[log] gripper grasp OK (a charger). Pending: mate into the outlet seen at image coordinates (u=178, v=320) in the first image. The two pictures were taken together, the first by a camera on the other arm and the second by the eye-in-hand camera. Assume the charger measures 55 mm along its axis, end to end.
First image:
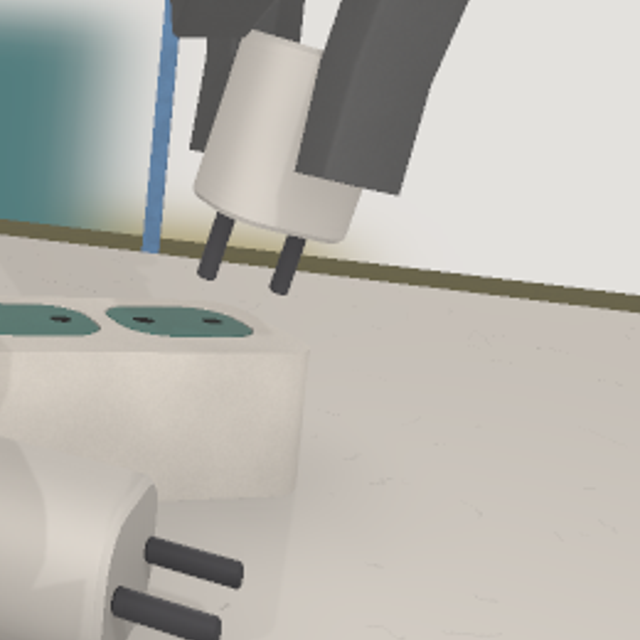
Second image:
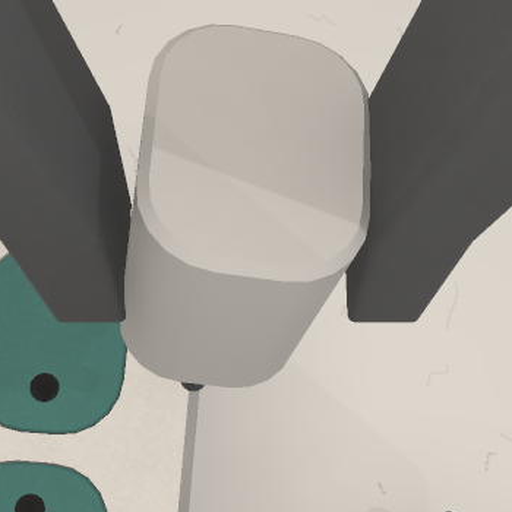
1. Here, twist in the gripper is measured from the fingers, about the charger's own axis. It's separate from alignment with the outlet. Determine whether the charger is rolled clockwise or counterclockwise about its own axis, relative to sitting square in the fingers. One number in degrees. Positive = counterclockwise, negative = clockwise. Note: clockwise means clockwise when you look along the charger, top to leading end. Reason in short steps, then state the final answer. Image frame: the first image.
Across its leading end, its midline runs from x=197, y=275 to x=285, y=294
Square in the fingers, that would run from x=198, y=277 to x=283, y=292
So it's rolled about 4° clockwise
=> -4

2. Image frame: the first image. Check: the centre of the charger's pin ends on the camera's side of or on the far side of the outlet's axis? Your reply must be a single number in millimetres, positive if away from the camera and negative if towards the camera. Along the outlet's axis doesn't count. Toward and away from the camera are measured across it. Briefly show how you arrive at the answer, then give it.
The first image: leading end at x=241, y=285, outlet at x=178, y=320
The second image: leading end at x=197, y=326, outlet at x=50, y=337
Let g be the gap along the axis, d the offset away from the first image's camera, and s the offset to the right in the first image
s ≈ 13.9 mm
In the first image it looks 9.7 mm out along the axis: 0.97 g + 0.24 d - 0.01 s = 9.7
In the second image it looks -14.6 mm out along the axis: 0.3 g + 0.93 d + 0.23 s = -14.6
Solving: g = 16.2 mm, d = -24.4 mm
=> -24.4

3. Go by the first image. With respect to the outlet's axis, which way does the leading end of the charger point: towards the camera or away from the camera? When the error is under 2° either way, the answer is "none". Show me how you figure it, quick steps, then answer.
If it were straight, the charger would be seen about 79° from end-on
It's seen about 76° from end-on
Its top leans 79 - 76 = 3° towards the camera, so its leading end points away from the camera
=> away

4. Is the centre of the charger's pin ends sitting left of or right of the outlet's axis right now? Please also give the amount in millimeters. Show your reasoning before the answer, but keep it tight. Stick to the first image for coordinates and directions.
Leading end at x=241, y=285, outlet at x=178, y=320
Gap along the axis ≈ 16.0 mm
Pushed straight in, it lands at x=235, y=355
Its miss has a component of 59.7 px right
Scale that way ≈ 4.28 px/mm
Offset = 59.7 / 4.28 = 13.9 mm
=> 13.9 mm right

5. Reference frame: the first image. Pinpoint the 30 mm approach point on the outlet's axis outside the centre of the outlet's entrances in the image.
x=189, y=203

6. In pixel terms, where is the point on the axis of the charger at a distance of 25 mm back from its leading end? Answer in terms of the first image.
x=277, y=181

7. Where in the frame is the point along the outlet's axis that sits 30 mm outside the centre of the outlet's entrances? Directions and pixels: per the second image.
x=10, y=293

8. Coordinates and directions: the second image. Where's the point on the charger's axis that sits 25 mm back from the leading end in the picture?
x=219, y=261

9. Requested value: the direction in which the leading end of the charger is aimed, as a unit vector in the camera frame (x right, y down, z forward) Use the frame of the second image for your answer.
[-0.17, 0.32, 0.93]

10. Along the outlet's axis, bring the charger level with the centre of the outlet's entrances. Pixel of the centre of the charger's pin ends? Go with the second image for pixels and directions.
x=201, y=347

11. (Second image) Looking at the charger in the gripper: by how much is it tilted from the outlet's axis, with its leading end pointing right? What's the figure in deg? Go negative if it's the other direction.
-10

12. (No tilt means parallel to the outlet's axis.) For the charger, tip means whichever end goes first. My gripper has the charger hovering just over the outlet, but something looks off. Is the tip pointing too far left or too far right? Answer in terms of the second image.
Too far left.

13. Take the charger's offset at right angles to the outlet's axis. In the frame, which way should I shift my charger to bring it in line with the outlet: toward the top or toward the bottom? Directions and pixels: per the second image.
top

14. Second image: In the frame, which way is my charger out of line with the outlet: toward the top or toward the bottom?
bottom
